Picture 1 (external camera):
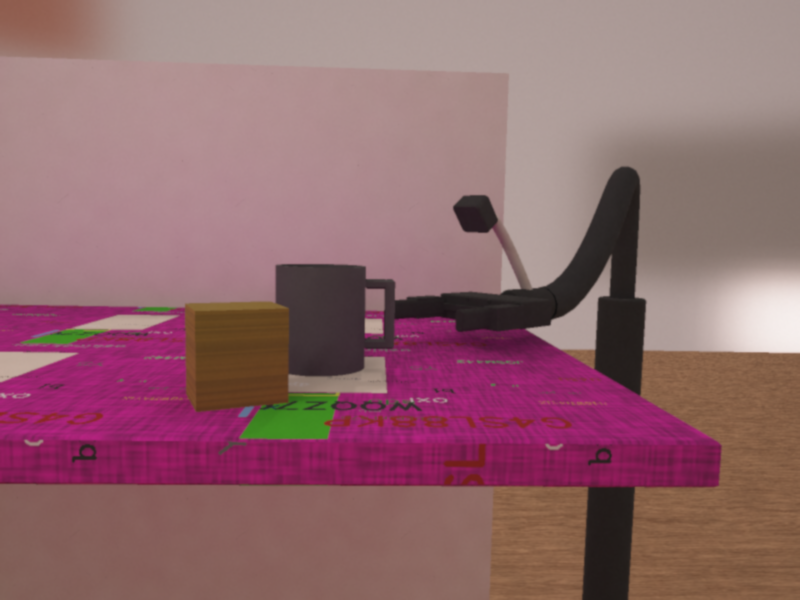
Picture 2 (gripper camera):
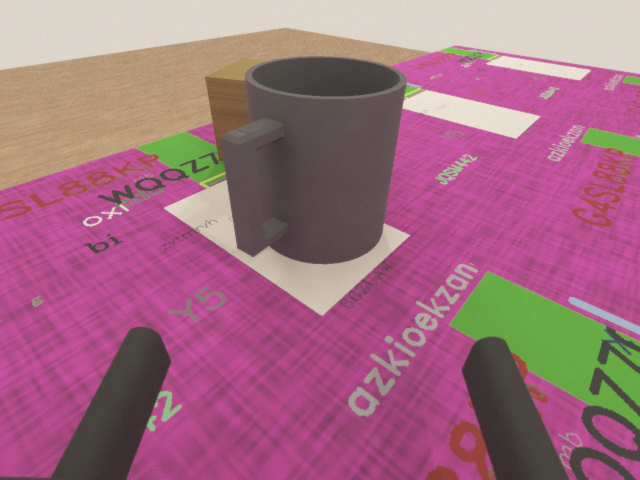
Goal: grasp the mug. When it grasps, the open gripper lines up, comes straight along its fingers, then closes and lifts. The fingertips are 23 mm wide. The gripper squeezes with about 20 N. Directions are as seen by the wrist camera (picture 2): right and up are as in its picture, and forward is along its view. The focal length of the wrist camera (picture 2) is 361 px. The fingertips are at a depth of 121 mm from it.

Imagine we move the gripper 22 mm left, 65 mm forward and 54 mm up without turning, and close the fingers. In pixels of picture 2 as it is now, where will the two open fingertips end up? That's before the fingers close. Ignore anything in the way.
(179, 204) and (373, 210)

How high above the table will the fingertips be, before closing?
42 mm

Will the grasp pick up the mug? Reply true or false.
true

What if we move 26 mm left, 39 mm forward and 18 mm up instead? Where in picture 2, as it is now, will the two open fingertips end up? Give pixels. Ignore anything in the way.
(146, 281) and (372, 287)

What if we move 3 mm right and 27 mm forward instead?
(202, 328) and (447, 334)
